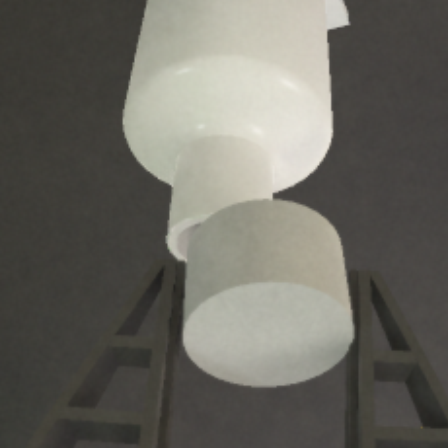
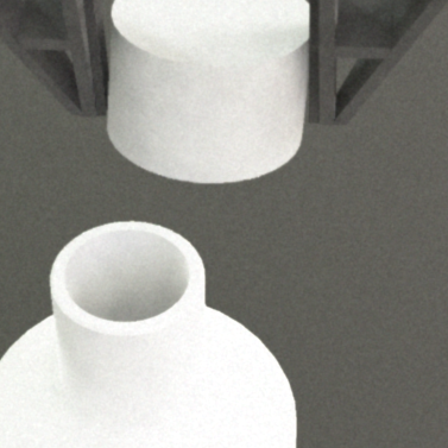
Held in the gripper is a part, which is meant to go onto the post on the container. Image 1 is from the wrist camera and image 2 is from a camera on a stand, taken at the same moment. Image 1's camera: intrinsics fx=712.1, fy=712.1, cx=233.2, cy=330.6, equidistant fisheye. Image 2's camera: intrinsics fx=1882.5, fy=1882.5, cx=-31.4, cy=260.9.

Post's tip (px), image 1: [218, 246]
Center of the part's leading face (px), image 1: [264, 255]
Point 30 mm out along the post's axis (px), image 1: [207, 411]
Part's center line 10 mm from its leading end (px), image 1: [267, 308]
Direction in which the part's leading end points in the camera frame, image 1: [-0.01, -0.79, 0.62]
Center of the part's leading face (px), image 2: [203, 130]
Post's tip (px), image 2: [126, 275]
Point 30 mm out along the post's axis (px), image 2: [115, 84]
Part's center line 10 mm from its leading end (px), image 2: [209, 56]
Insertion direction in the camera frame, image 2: [0.10, 0.68, 0.73]
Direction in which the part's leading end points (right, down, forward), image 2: [0.01, 0.80, 0.60]
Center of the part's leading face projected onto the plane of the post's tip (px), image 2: [204, 194]
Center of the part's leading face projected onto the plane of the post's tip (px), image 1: [266, 198]
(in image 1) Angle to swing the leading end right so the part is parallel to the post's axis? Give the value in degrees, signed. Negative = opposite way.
3
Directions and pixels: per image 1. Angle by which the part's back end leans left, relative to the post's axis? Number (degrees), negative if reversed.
-3
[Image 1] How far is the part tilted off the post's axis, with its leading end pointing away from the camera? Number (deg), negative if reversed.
11
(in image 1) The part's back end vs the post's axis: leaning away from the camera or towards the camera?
Towards
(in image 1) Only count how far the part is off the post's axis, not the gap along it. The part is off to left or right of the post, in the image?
Right
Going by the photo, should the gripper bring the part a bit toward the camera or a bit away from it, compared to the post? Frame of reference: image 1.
A bit away from the camera, 14 mm.
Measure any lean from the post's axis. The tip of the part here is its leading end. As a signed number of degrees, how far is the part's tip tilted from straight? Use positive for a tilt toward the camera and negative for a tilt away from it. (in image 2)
+11°
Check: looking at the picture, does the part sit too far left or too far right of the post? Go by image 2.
Too far right
